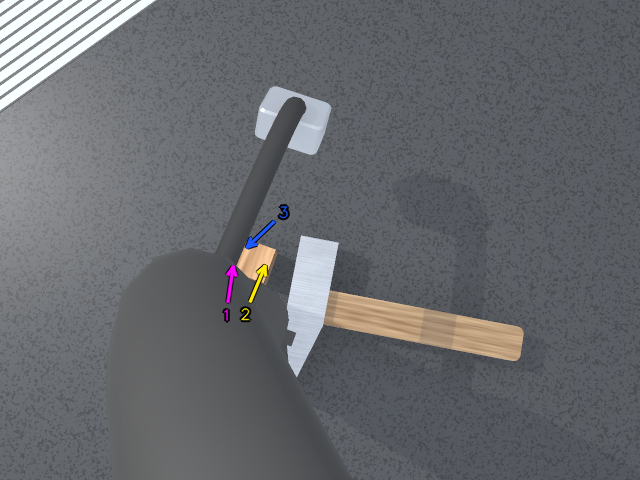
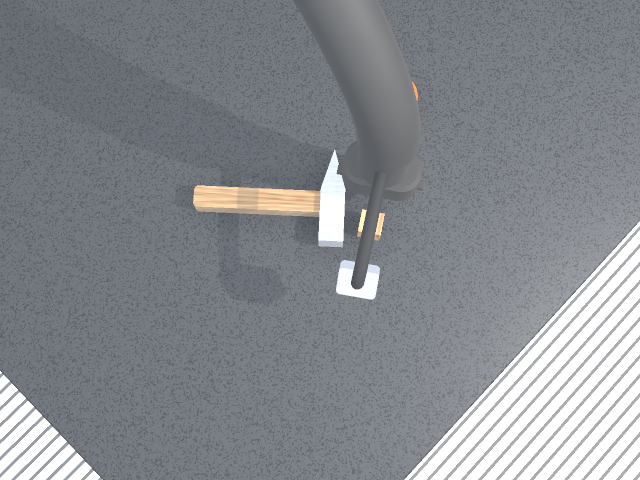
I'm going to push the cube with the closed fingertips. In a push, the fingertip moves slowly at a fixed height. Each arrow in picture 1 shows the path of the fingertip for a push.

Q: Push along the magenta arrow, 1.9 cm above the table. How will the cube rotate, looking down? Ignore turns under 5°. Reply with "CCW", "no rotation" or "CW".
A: CW
